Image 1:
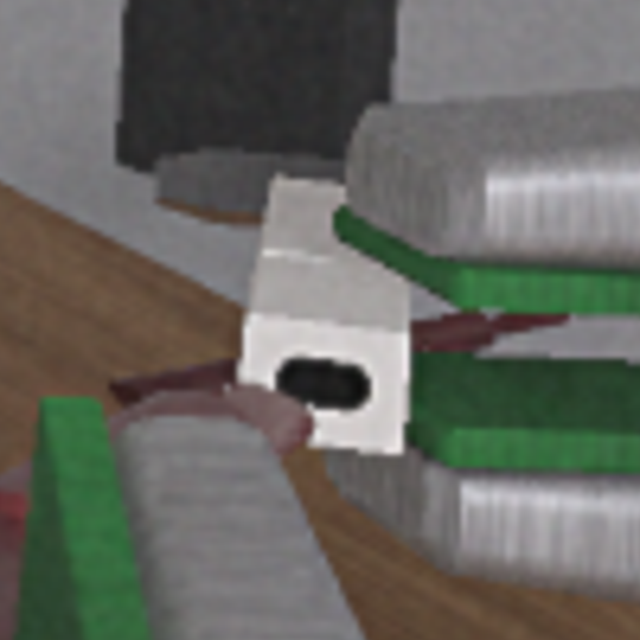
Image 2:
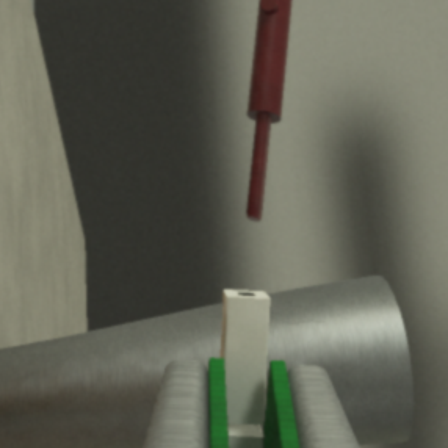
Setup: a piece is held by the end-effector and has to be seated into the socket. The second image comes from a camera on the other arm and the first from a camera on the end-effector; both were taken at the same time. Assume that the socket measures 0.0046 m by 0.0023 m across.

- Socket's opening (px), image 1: (323, 383)
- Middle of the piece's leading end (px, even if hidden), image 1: (276, 410)
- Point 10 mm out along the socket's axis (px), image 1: (319, 432)
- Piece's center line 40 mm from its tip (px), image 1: (37, 558)
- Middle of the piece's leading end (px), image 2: (253, 219)
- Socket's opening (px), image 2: (246, 294)
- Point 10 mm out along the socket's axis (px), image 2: (250, 217)
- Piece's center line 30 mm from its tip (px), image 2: (274, 15)
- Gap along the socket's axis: 10 mm
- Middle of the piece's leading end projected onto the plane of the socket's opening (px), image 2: (249, 292)
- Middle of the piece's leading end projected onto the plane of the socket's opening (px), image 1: (282, 364)

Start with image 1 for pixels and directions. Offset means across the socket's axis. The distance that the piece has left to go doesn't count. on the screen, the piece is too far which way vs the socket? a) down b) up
b

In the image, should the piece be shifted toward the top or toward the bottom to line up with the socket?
Toward the bottom

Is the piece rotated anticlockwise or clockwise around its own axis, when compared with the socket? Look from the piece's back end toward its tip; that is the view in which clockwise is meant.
Clockwise

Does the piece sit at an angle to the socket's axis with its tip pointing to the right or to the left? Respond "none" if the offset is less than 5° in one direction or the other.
Right

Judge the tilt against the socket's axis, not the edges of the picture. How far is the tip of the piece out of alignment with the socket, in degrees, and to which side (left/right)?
10 degrees, right

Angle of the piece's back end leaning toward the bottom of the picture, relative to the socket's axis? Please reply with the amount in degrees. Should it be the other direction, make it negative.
-5

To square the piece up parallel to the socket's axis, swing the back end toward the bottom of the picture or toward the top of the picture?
Down

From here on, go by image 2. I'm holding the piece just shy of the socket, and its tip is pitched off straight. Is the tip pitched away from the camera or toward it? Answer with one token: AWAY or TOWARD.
TOWARD

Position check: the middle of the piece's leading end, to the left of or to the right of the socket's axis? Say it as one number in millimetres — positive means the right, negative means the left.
0
